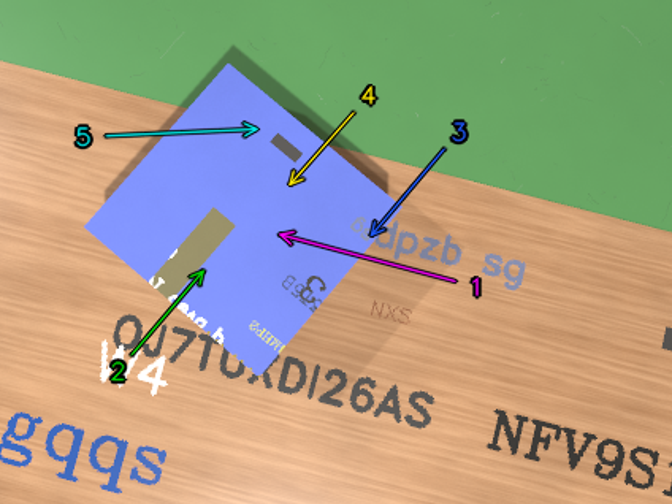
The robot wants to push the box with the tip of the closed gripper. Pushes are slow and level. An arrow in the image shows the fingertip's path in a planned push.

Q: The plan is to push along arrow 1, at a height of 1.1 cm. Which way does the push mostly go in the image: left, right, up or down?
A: left

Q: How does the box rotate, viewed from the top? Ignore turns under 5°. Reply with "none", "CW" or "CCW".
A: none
